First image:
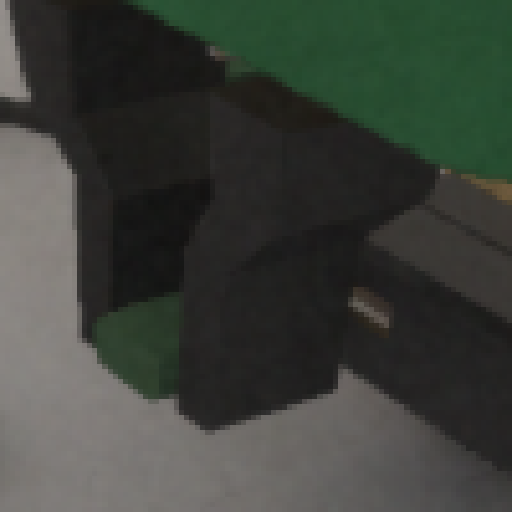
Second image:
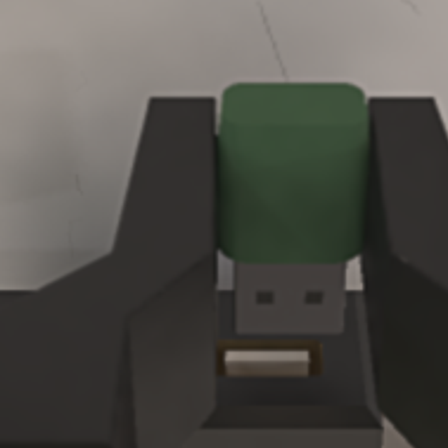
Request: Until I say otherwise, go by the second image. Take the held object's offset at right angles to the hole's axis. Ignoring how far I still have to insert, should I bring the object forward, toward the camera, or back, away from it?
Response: I should bring it back.
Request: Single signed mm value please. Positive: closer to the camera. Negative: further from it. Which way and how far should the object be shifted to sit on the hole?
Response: -1
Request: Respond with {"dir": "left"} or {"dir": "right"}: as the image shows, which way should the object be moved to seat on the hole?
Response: {"dir": "left"}
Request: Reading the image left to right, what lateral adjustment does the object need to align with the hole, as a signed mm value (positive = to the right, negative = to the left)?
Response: -2 mm
